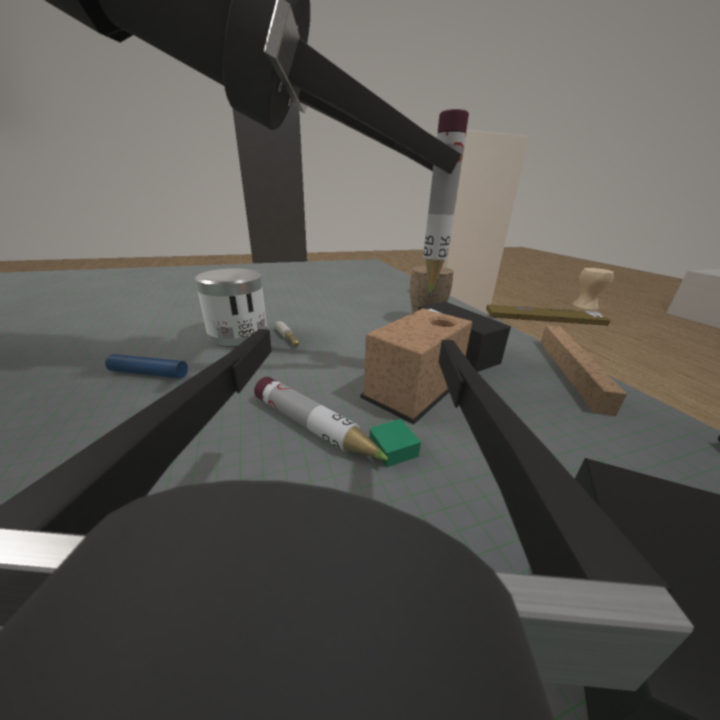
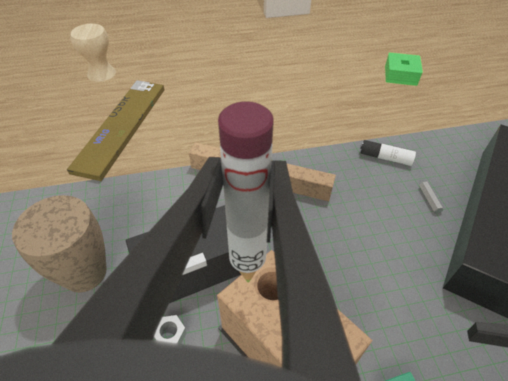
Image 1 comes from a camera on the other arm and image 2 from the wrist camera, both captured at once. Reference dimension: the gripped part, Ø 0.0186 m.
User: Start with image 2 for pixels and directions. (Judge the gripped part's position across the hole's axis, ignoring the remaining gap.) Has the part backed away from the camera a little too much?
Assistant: No
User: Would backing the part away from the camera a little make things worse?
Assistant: No
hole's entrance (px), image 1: (442, 321)
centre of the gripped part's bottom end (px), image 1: (430, 291)
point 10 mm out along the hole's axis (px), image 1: (444, 309)
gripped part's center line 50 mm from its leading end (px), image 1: (439, 225)
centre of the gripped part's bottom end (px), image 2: (248, 281)
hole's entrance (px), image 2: (272, 284)
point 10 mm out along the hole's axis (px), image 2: (273, 276)
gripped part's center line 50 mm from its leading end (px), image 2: (247, 230)
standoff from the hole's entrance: 2.0 cm
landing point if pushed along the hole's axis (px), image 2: (248, 296)
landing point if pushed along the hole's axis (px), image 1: (427, 315)
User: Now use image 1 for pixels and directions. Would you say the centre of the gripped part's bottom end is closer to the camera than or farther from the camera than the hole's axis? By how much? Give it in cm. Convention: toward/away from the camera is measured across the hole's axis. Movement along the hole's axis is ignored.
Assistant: farther, 1.1 cm
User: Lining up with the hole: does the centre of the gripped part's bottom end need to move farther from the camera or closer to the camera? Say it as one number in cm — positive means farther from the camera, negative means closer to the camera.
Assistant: -1.1
